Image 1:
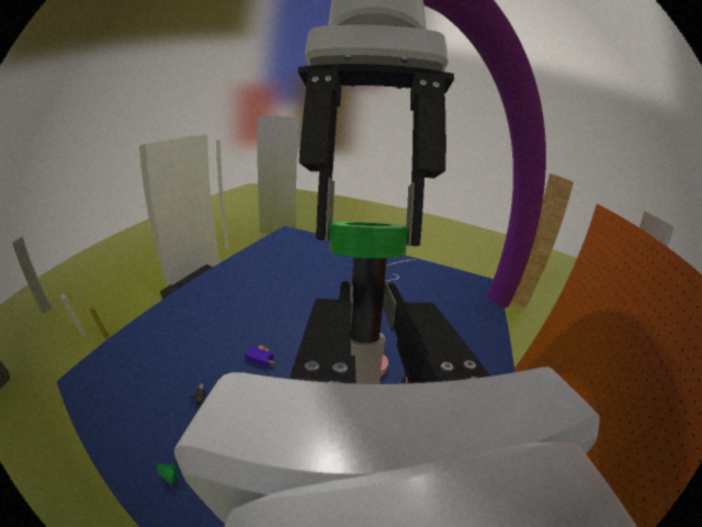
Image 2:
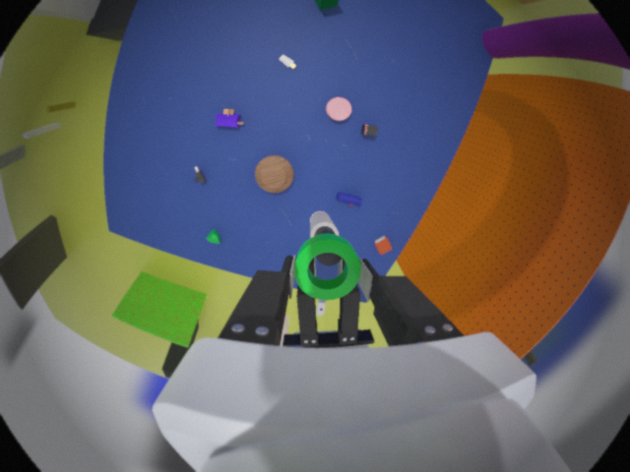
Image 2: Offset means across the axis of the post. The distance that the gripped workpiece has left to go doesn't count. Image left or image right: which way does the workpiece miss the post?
Image left

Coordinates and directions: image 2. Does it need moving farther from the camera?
No.

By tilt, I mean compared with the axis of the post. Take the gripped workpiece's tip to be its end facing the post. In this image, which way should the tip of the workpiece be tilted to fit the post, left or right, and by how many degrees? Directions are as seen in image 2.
Left, 2 degrees

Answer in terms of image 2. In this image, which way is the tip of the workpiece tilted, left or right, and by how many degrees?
Right, 2 degrees

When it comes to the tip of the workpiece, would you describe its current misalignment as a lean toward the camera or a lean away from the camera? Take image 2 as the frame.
Toward
